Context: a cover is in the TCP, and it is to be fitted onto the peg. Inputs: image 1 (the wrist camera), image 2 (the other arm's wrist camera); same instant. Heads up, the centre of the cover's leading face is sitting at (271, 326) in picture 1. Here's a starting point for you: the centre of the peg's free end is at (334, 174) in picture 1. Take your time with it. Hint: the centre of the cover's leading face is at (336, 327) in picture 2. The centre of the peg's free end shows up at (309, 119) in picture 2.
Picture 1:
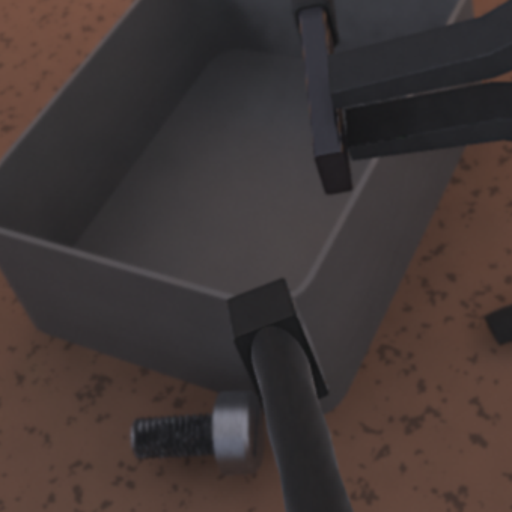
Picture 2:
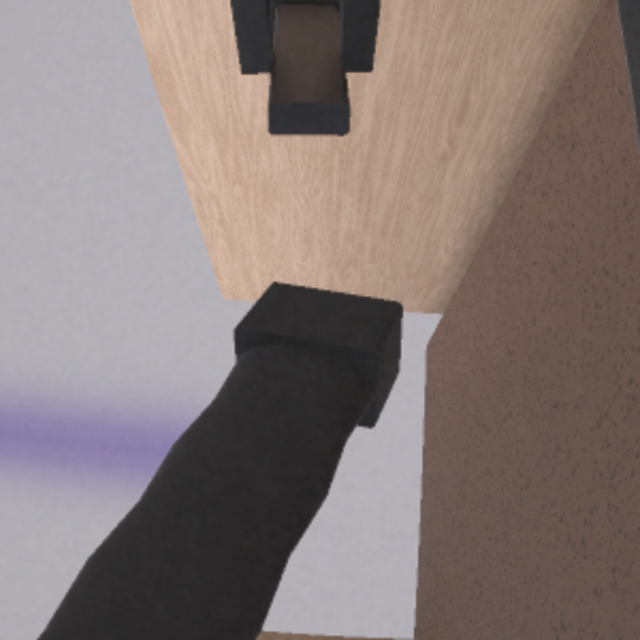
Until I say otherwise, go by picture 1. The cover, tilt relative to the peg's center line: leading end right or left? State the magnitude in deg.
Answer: 7° left
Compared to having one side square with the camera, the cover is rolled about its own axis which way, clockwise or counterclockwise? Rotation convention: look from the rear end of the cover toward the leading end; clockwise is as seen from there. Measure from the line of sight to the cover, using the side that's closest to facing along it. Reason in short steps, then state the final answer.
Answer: Across its leading end, its midline runs from (241, 338) to (301, 315)
Square to the camera, that would run from (240, 334) to (302, 318)
So it's rolled about 7° counterclockwise
Final answer: counterclockwise
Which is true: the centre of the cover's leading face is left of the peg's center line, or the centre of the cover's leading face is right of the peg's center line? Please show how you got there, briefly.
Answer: Leading end at (271, 326), peg at (334, 174)
Gap along the axis ≈ 26.3 mm
Pushed straight on, it lands at (263, 198)
Its miss has a component of 72.3 px left
Scale that way ≈ 5.69 px/mm
Offset = 72.3 / 5.69 = 12.7 mm
Final answer: left
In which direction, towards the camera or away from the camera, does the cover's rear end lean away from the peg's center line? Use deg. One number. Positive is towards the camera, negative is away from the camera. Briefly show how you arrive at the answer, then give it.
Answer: If it were straight, the cover would be seen about 58° from end-on
It's seen about 35° from end-on
Its rear end leans 58 - 35 = 23° towards the camera, so its leading end points away from the camera
Final answer: 23
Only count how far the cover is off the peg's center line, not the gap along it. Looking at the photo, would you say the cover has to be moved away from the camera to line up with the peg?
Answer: No
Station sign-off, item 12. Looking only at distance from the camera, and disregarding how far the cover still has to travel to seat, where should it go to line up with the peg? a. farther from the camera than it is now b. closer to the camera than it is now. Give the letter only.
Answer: b
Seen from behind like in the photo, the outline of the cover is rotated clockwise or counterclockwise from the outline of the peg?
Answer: counterclockwise
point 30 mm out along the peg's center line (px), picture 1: (352, 322)
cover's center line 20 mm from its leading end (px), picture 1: (292, 406)
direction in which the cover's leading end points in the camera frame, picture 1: [-0.14, -0.38, 0.91]
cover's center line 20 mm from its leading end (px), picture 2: (272, 430)
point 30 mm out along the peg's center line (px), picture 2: (312, 261)
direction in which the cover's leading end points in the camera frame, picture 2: [0.31, -0.48, 0.82]
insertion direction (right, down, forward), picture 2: [-0.05, -0.68, 0.73]
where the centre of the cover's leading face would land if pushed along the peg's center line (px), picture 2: (328, 199)
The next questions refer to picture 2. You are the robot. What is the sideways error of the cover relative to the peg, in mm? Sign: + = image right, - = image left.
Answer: +2.2 mm
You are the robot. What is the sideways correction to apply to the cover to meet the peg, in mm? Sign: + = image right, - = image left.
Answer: -2.2 mm
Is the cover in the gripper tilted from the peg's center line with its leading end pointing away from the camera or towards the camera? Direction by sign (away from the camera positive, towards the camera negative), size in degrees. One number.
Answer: 13
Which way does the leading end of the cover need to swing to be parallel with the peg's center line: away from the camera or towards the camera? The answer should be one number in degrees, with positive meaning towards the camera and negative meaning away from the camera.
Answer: 13
